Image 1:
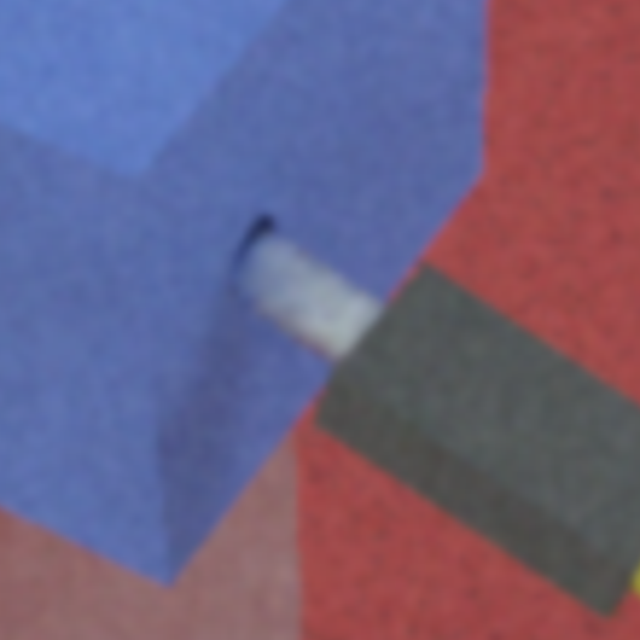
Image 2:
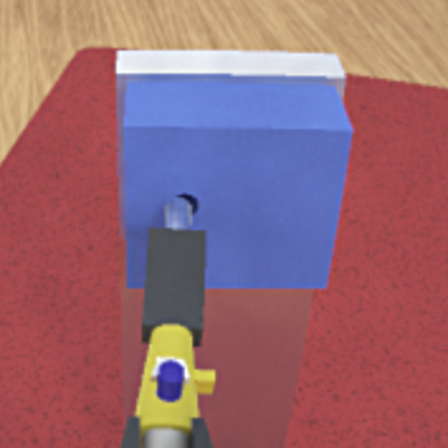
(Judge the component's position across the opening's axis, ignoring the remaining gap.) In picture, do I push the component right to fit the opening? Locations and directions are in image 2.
Yes

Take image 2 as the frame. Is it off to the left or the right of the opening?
left

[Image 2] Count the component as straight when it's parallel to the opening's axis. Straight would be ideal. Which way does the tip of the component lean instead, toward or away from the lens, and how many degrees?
Toward the lens, 12°

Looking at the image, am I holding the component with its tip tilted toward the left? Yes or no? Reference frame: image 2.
No

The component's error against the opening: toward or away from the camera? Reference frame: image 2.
Toward

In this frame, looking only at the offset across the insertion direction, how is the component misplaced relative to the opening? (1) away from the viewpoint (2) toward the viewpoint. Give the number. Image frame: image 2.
2
